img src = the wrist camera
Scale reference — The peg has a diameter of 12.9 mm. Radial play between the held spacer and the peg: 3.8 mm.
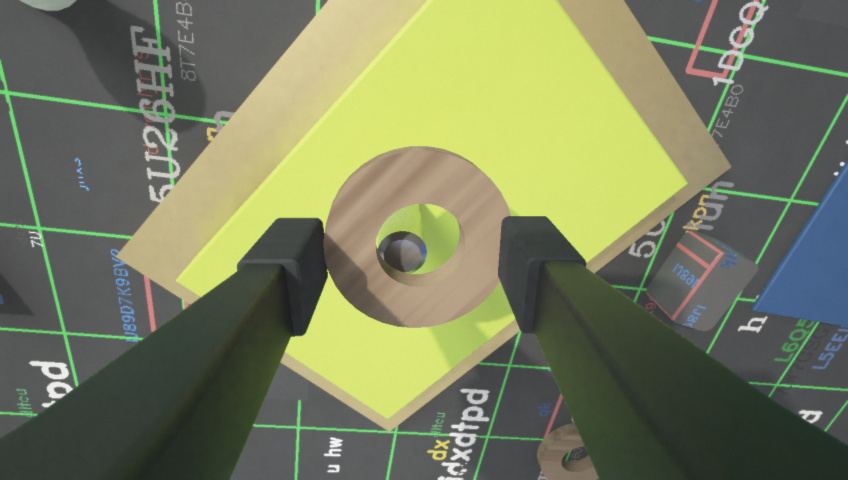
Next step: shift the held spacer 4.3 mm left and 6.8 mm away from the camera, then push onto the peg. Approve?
Not yet. Tilt the held spacer's tail end 3.0 degrees left and 3.5 degrees away from the camera, pivoting on its leading end. Then make that move, and slide it straight on.
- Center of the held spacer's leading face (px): (417, 236)
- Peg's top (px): (402, 256)
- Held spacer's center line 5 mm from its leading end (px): (420, 243)
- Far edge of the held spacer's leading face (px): (425, 312)
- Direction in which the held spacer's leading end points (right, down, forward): [-0.12, -0.37, 0.92]
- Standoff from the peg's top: 2.9 mm
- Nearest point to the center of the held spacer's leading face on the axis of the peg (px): (402, 262)
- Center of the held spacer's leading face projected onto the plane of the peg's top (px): (417, 231)
